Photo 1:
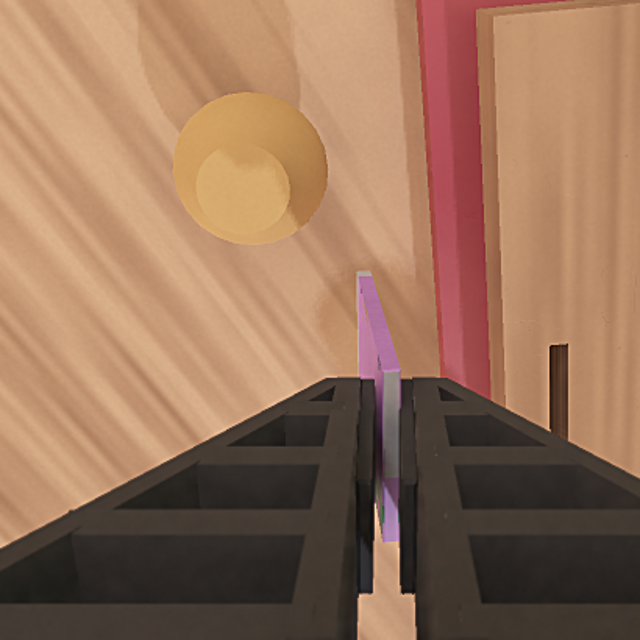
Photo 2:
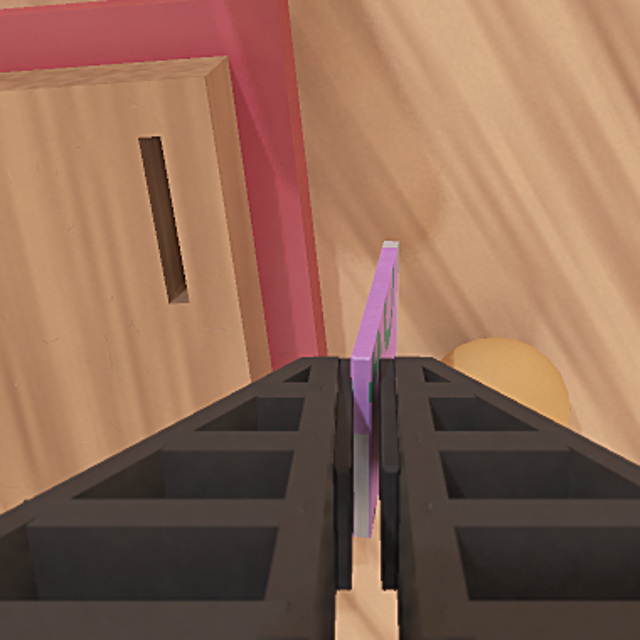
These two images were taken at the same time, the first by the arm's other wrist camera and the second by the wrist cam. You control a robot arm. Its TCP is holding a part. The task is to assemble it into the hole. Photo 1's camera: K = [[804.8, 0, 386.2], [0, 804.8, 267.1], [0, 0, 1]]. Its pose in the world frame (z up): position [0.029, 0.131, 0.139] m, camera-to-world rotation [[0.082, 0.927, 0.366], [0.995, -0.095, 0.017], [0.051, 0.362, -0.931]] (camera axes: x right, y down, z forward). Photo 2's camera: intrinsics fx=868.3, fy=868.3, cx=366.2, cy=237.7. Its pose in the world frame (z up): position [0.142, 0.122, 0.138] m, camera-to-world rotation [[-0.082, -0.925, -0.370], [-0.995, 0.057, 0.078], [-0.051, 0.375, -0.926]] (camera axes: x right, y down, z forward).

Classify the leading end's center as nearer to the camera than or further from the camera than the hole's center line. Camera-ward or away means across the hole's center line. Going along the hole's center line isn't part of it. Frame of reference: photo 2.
Further

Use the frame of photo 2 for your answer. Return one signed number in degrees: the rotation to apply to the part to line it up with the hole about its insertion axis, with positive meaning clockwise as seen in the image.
-5

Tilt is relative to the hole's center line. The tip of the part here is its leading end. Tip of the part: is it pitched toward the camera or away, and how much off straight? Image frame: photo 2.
Toward, 2°

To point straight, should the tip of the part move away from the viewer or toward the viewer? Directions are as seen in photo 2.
away

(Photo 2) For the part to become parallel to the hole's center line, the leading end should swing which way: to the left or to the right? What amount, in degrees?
Left, 4°
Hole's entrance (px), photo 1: [559, 412]
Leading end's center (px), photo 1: [364, 342]
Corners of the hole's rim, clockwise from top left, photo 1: [549, 345], [568, 343], [568, 475], [550, 477]
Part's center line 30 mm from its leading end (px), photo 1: [389, 451]
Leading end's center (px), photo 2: [390, 317]
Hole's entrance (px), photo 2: [164, 223]
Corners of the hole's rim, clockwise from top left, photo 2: [138, 137], [160, 136], [189, 302], [168, 304]
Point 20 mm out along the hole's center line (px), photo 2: [120, 283]
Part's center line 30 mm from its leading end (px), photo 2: [363, 441]
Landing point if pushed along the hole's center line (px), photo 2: [390, 316]
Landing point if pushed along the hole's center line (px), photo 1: [364, 341]

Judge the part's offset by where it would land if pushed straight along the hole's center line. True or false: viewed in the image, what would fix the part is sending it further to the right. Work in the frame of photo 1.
True

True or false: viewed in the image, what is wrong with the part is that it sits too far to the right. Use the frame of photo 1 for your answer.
False
